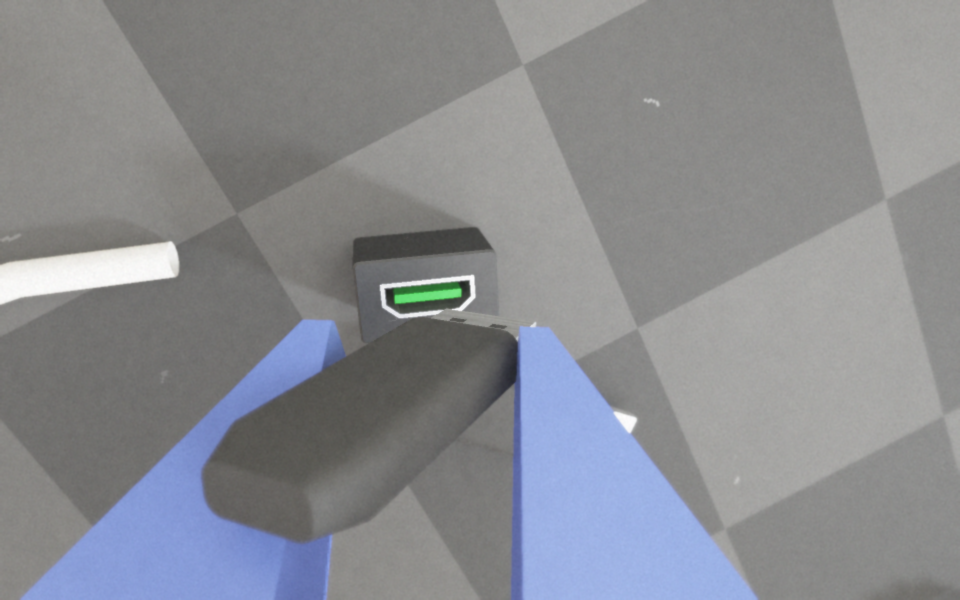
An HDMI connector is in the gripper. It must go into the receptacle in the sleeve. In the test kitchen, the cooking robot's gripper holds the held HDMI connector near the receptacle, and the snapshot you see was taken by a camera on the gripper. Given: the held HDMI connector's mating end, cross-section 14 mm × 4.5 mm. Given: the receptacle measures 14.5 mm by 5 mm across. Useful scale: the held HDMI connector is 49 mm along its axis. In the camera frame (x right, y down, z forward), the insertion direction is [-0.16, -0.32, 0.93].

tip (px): [490, 329]
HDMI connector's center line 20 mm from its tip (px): [421, 379]
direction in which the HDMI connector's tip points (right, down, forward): [0.42, -0.27, 0.86]
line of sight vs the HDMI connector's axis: 31°
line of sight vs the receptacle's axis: 19°
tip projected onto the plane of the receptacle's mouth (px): [469, 287]
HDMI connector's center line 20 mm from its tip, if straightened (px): [520, 389]

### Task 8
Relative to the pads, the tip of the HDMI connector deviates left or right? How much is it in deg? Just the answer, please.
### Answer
24° right

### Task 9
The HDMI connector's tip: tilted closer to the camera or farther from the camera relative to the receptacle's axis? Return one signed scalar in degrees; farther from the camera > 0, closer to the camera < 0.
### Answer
14

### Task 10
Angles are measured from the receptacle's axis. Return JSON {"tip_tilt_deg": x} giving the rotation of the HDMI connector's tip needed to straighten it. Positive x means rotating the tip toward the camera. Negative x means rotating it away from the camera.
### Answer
{"tip_tilt_deg": 14}

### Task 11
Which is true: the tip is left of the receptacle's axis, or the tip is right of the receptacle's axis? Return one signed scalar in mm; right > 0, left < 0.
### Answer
7.1

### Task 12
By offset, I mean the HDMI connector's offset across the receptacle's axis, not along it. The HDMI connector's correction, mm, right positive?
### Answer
-7.1 mm

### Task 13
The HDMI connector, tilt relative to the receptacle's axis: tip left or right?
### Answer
right

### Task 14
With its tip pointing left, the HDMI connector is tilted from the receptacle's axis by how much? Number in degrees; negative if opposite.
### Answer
-32

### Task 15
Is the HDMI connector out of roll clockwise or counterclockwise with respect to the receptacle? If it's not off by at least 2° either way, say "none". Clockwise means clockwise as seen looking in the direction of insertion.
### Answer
clockwise
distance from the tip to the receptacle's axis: 7.2 mm
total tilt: 34°
